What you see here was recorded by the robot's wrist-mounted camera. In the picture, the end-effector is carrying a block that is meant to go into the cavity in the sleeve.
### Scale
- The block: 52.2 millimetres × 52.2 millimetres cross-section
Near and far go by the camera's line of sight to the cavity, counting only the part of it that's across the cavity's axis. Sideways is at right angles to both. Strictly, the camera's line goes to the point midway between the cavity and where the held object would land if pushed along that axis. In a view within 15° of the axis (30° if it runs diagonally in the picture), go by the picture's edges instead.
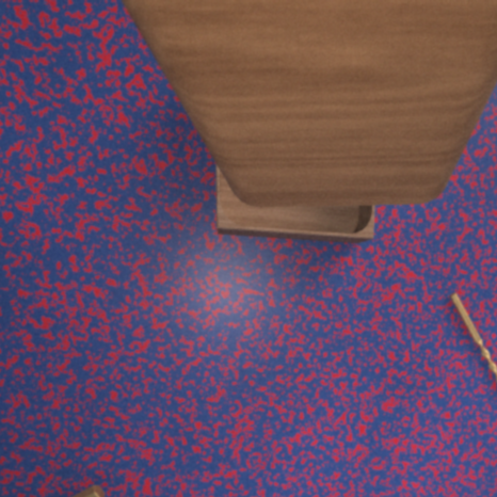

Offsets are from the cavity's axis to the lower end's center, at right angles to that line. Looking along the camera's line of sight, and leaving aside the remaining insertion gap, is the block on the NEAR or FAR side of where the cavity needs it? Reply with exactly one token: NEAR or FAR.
NEAR
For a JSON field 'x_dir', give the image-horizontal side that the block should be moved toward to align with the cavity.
left
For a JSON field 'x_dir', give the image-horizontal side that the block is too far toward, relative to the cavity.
right
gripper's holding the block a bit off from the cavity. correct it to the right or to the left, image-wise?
to the left
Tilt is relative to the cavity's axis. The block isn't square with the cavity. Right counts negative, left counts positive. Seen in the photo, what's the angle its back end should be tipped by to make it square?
-19°
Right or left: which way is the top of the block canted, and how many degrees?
Left, 19 degrees
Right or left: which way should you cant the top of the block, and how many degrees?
Right, 19 degrees
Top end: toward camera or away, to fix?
toward
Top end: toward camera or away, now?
away
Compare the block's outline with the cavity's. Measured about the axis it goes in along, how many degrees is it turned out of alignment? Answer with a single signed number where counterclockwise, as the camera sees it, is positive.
+2 degrees
